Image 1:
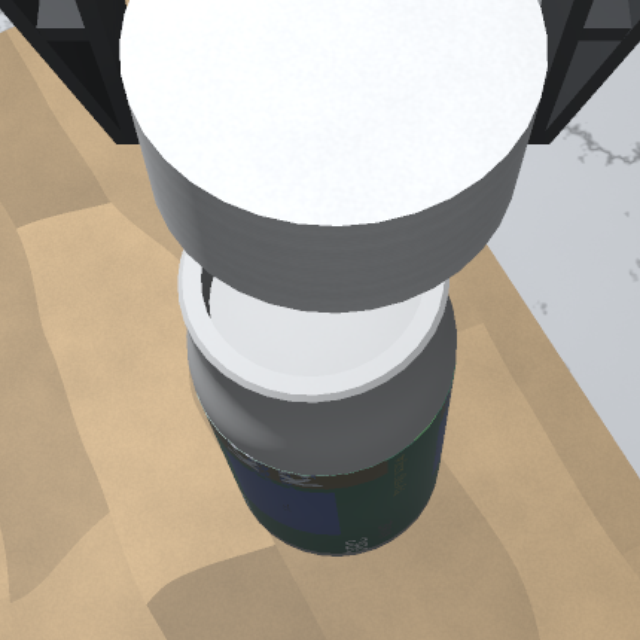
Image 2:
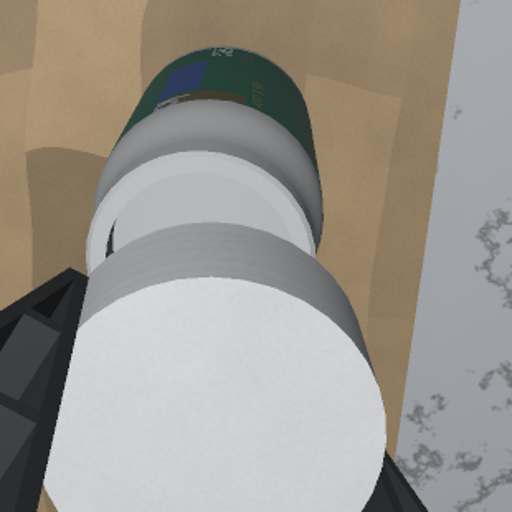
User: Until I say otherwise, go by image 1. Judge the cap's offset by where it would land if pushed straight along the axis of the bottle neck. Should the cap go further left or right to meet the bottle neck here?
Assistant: left

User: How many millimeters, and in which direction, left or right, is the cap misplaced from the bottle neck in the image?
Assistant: 6 mm, right

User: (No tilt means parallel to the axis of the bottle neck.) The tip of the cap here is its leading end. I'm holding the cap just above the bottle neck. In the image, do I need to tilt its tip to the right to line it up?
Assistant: Yes

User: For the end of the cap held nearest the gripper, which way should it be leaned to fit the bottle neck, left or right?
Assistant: left

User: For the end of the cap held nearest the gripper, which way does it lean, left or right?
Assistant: right

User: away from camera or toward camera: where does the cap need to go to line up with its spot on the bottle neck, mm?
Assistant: away from camera, 1 mm
